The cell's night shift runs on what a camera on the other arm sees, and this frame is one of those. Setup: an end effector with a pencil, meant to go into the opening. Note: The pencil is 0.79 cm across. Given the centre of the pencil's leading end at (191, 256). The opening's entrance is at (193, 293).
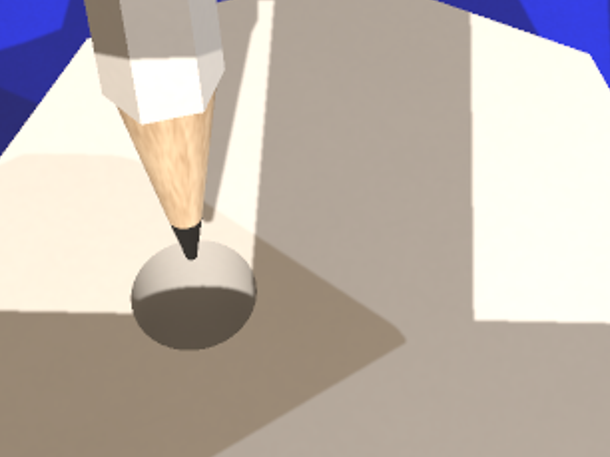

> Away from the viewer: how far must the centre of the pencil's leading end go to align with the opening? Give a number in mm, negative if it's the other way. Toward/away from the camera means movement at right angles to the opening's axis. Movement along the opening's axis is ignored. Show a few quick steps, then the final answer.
Lower end at (191, 256), opening at (193, 293)
Gap along the axis ≈ 10.0 mm
Pushed straight in, it lands at (203, 327)
Its miss has a component of 34.3 px toward the viewer
Scale that way ≈ 11.67 px/mm
Offset = 34.3 / 11.67 = 2.9 mm
Final answer: 2.9

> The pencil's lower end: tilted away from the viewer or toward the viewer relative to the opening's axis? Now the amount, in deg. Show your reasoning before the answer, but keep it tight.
If it were straight, the pencil would be seen about 32° from end-on
It's seen about 42° from end-on
Its top leans 42 - 32 = 10° away from the viewer, so its lower end points toward the viewer
Final answer: toward, 10°
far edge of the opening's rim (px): (185, 241)
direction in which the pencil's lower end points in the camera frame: [0.04, 0.77, 0.64]
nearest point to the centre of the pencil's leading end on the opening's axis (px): (181, 221)
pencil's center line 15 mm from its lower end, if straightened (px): (170, 130)
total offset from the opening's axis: 3.0 mm
